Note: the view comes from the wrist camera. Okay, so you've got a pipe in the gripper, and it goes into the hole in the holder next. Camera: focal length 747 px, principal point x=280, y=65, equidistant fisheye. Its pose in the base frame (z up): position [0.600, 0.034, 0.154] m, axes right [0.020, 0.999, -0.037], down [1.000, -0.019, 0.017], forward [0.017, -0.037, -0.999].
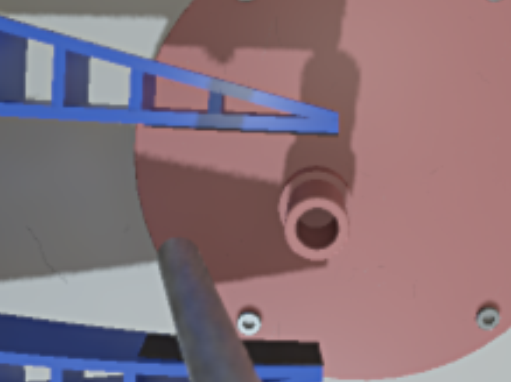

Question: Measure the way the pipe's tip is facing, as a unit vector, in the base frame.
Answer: [-0.05, -0.27, -0.96]
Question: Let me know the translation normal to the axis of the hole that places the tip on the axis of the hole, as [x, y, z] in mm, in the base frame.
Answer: [-3.4, 29.3, 0.0]
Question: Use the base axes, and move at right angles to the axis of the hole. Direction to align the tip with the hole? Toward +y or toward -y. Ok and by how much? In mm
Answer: +y, 29.3 mm
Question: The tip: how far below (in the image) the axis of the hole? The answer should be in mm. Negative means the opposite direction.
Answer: 4.0
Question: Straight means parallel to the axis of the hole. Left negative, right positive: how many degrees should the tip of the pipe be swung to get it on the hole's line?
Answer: 16°
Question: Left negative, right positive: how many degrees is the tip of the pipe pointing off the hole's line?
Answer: -16°
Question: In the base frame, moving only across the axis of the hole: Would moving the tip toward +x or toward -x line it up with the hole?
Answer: -x
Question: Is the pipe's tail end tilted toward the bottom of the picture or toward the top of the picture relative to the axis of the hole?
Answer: Down
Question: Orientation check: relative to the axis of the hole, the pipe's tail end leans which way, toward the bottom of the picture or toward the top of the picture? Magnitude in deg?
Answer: Down, 3 deg
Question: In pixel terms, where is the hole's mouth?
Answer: x=317, y=228
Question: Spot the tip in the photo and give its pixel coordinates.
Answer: x=178, y=257
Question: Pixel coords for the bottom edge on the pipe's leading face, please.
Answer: x=178, y=277
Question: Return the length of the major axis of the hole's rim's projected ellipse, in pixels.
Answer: 44 px
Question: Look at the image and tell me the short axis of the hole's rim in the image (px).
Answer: 42 px
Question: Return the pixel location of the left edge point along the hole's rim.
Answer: x=295, y=228
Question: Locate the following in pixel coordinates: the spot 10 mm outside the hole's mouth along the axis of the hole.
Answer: x=317, y=240
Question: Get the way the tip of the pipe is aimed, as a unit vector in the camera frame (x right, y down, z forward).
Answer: [-0.24, -0.06, 0.97]
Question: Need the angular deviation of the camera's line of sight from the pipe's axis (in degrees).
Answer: 19 deg
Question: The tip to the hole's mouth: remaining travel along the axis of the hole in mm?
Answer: Can't tell exactly from nearly end-on: about 0 to 14 mm. A look from the side would settle it.
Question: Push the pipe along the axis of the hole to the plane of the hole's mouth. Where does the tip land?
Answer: x=186, y=244
